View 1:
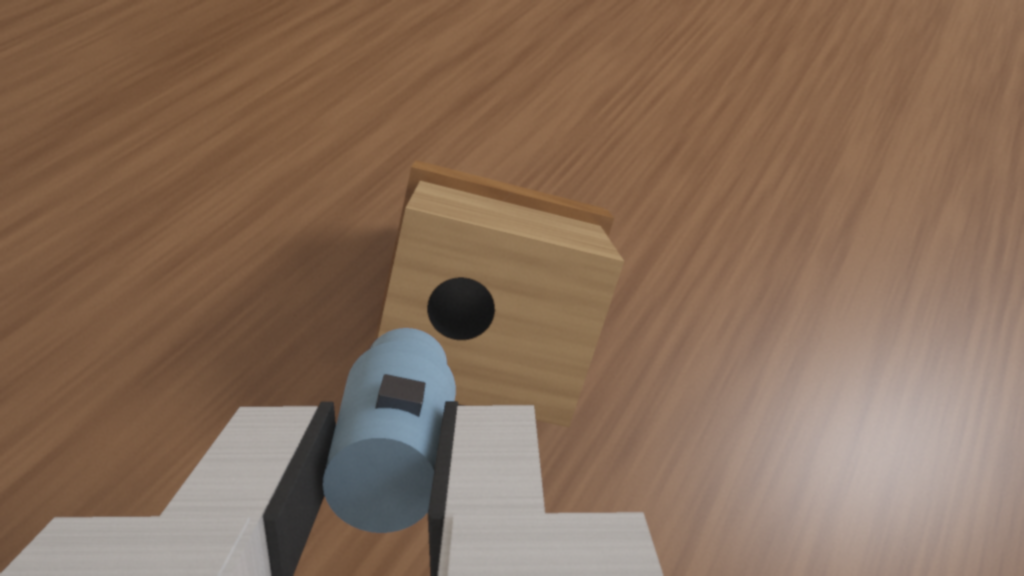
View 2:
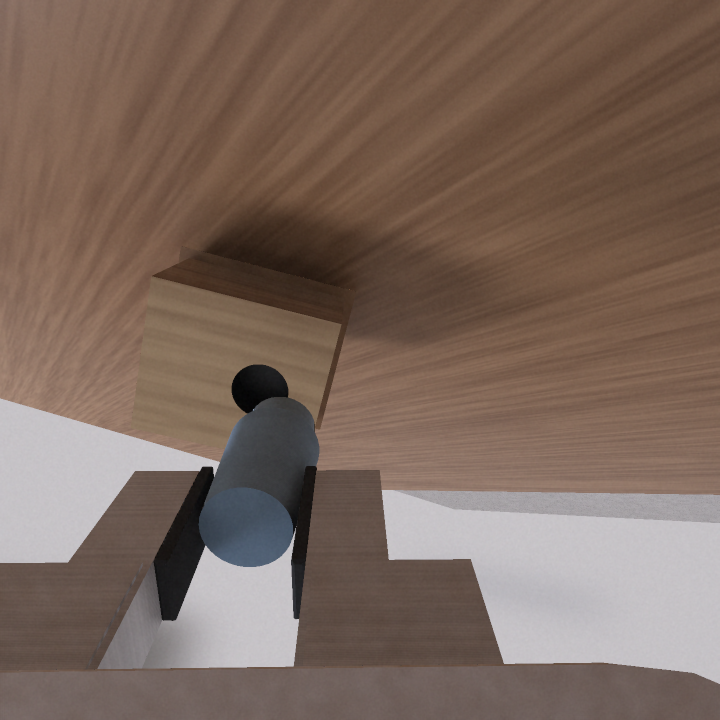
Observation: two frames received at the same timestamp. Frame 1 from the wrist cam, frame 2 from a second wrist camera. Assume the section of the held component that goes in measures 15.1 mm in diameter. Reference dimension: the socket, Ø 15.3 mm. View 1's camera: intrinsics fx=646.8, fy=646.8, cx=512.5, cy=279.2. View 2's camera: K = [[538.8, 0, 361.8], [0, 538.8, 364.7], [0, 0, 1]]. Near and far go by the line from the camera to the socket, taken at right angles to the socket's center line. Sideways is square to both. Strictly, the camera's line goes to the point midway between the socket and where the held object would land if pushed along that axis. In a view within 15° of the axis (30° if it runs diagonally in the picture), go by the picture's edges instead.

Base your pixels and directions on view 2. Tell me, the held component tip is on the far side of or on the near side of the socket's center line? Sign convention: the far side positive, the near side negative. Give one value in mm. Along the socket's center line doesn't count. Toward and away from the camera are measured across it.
-4.7

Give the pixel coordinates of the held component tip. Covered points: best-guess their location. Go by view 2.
(282,426)

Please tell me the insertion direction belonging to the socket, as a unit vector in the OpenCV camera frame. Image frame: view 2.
[0.00, -0.33, 0.94]

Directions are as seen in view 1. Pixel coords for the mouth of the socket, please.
(461,309)

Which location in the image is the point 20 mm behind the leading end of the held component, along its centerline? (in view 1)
(395,418)

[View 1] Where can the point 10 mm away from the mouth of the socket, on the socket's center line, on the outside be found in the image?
(459,326)

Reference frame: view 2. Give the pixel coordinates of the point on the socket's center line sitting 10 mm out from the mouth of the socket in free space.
(253,406)

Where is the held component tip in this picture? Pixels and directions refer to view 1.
(407,363)

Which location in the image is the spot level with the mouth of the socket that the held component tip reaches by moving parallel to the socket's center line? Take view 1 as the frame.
(419,315)

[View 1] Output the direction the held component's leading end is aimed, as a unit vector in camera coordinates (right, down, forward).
[-0.06, -0.32, 0.95]

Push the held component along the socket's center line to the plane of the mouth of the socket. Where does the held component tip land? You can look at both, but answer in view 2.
(294,386)

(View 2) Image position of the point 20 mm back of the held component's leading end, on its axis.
(266,472)

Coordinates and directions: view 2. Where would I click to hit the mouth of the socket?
(260,391)

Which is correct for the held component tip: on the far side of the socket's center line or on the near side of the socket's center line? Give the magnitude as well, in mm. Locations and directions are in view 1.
3.1 mm to the far side
